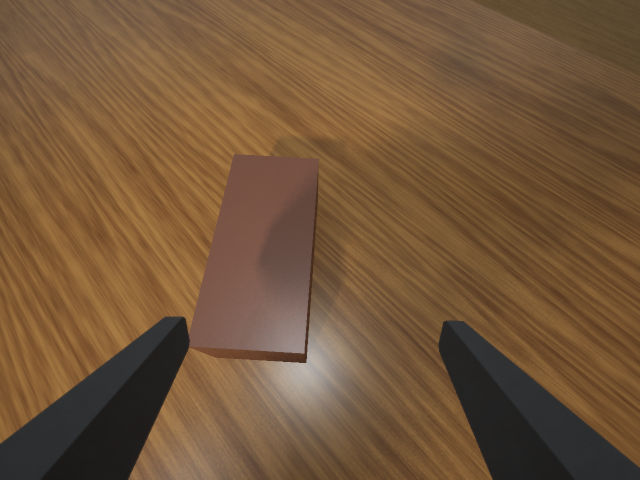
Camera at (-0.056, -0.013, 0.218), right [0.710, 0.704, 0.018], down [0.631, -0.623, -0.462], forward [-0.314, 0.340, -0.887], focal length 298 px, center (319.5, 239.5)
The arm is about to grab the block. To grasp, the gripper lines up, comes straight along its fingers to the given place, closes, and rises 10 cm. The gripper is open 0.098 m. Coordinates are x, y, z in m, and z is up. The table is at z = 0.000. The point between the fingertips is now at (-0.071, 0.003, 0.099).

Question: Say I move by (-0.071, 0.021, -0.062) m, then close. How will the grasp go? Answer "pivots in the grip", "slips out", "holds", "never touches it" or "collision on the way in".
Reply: holds

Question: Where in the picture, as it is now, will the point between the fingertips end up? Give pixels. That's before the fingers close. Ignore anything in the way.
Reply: (263, 249)

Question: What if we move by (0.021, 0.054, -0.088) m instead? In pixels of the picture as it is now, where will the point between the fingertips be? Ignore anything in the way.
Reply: (392, 321)

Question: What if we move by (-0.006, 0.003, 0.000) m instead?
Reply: (309, 316)

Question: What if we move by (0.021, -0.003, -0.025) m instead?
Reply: (343, 383)

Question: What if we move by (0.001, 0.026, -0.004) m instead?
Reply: (359, 289)

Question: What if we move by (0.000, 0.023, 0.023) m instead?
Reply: (361, 270)

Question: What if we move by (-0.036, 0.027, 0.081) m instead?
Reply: (286, 46)

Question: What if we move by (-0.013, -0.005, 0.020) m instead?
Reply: (276, 304)
